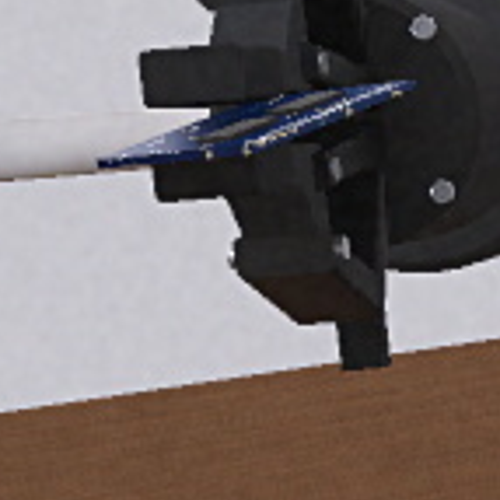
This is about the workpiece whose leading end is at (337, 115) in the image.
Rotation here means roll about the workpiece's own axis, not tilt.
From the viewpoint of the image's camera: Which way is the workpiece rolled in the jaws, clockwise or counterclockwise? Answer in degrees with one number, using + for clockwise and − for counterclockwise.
-15.0

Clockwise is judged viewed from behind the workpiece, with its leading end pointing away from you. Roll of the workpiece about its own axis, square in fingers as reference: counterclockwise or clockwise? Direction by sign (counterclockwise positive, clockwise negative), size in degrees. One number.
-15.0
